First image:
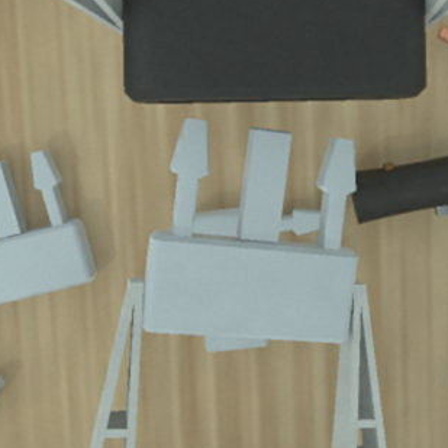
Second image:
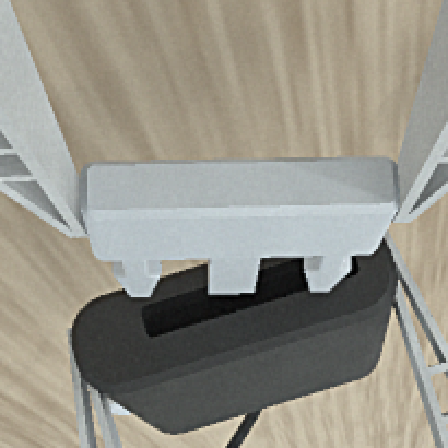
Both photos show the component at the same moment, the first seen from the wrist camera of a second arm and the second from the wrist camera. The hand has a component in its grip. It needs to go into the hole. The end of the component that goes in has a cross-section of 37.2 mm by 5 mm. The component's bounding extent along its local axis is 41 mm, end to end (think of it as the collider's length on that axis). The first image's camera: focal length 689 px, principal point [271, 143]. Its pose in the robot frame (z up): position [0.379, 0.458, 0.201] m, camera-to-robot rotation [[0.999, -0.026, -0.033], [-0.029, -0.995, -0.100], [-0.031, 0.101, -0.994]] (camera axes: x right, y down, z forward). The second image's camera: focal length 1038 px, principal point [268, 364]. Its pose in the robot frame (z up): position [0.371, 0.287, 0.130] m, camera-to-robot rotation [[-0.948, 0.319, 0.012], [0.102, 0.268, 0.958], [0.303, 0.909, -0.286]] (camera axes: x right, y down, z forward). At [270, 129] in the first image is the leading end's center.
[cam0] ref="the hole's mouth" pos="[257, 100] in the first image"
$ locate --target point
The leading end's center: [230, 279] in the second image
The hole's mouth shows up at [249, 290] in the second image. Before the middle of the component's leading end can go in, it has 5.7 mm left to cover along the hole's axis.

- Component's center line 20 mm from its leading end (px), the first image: [257, 229]
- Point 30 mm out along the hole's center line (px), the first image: [260, 253]
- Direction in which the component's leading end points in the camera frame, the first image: [0.13, -0.99, 0.00]
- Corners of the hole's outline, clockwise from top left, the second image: [138, 307], [350, 242], [361, 273], [147, 339]
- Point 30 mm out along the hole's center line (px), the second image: [232, 239]
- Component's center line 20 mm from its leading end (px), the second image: [235, 239]
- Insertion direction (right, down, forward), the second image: [0.06, 0.17, 0.98]
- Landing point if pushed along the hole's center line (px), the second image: [233, 288]
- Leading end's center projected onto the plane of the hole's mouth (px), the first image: [270, 100]
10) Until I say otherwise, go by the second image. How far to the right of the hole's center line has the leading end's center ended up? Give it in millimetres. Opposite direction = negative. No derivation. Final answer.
-3
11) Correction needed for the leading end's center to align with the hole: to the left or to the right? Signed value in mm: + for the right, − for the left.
3
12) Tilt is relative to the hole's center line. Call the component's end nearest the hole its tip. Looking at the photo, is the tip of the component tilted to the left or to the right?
To the left.
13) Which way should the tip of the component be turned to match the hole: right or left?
Right
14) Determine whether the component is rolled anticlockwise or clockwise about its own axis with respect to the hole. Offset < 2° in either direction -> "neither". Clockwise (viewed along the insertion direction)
Clockwise
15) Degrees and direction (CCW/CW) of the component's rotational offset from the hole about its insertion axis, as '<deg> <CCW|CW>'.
14 CW
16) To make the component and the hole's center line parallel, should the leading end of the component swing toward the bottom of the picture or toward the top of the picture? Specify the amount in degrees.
3° up
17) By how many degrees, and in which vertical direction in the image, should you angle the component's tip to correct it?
3° up
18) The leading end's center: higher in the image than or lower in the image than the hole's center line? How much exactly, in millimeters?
0 mm
